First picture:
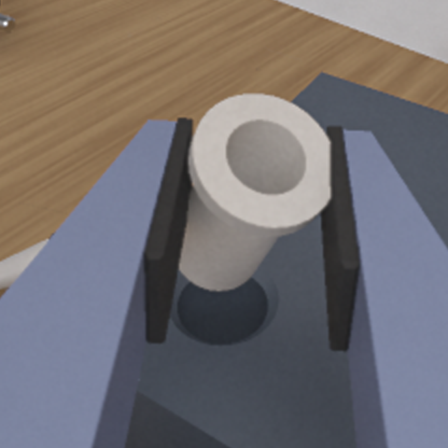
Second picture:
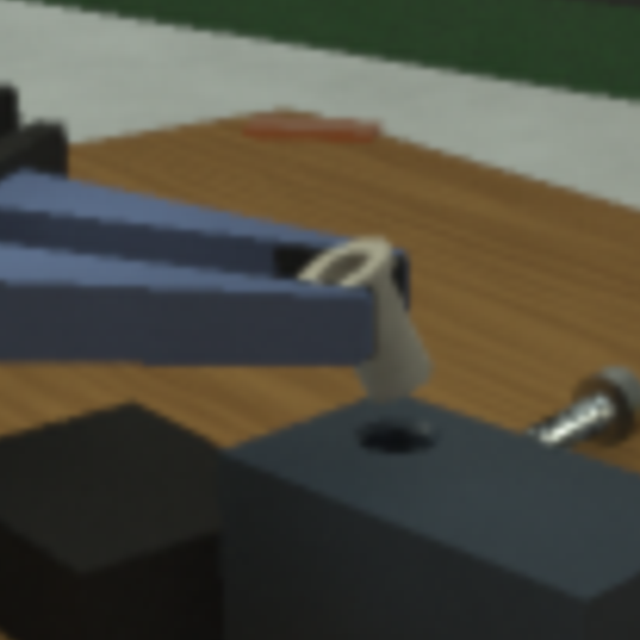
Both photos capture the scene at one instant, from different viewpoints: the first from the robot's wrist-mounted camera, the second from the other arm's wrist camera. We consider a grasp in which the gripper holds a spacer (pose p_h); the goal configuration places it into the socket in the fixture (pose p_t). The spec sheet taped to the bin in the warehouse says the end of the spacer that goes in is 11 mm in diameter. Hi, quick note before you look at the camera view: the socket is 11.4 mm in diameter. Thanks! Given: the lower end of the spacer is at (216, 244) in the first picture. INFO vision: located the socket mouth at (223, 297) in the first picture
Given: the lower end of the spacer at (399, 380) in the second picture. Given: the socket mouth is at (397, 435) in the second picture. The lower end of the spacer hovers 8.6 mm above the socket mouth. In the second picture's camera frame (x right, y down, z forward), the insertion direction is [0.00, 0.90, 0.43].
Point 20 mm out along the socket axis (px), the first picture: (227, 168)
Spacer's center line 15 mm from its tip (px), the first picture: (250, 183)
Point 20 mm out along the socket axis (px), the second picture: (397, 310)
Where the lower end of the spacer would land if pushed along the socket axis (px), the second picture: (399, 433)
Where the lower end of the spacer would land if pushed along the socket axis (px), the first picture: (215, 296)

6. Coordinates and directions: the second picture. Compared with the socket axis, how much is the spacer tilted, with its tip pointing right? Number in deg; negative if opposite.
23

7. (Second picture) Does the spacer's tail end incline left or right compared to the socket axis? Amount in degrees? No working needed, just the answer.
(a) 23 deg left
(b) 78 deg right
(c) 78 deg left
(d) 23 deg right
a

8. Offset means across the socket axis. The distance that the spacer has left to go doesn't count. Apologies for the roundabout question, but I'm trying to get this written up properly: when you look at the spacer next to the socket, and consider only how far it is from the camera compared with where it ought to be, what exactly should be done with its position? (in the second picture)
Move it closer to the camera

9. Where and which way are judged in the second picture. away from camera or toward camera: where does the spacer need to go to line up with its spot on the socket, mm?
toward camera, 0.9 mm

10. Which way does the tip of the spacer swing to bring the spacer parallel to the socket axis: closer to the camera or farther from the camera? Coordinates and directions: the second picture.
Closer
